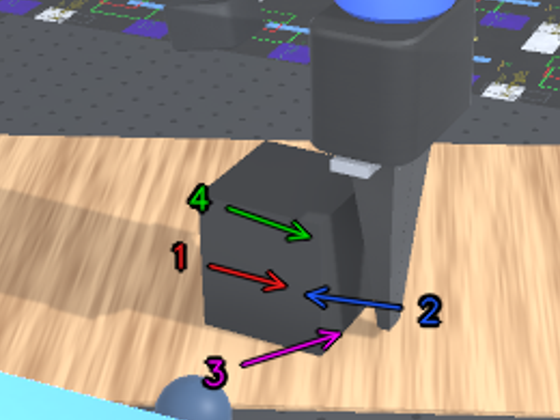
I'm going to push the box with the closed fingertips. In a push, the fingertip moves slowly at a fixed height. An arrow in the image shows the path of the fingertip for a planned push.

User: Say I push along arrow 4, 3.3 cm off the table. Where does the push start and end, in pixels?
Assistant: From [228, 208] to [307, 236]

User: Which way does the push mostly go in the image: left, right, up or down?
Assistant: right

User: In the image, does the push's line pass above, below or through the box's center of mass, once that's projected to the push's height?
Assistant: Above it

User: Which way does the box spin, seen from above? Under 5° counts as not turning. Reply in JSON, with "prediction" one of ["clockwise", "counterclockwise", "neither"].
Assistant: {"prediction": "clockwise"}
